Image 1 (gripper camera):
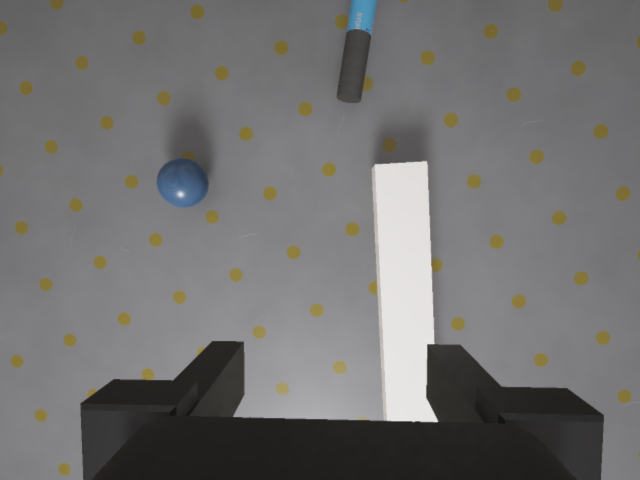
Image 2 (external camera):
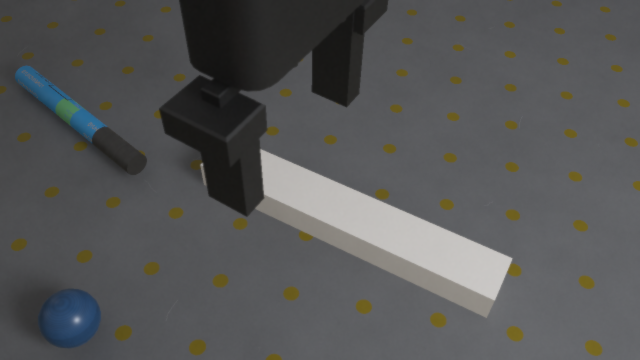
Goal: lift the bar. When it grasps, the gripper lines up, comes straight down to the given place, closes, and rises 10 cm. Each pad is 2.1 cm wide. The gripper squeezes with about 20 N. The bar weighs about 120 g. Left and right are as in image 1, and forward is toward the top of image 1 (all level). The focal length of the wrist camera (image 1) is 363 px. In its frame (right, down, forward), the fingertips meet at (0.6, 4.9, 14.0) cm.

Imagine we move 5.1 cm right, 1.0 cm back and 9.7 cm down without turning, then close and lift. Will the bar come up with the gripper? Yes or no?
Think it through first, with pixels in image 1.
Open fingertips: (359, 320) and (466, 322)
Their height above the table: 1.5 cm
Way in: clear.
The fingers overlap it by 0.5 cm from their tips.
Width at the pads: 3.2 cm
Once gripped, the pads press on it head-on.
Weight: about 120 g
Center of mass: (404, 318), 0.0 cm horizontally from the middle of where it's gripped
The pads can hold that.
Answer: Yes

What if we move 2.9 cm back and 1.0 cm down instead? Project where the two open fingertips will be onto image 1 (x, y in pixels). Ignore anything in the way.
(252, 424) and (417, 428)

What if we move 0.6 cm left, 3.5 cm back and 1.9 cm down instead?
(244, 424) and (400, 427)

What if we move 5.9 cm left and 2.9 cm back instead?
(100, 433) and (272, 437)

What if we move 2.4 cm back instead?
(246, 425) and (424, 430)

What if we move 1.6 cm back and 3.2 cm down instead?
(262, 371) and (407, 374)

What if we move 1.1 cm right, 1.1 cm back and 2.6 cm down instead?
(282, 366) and (434, 369)
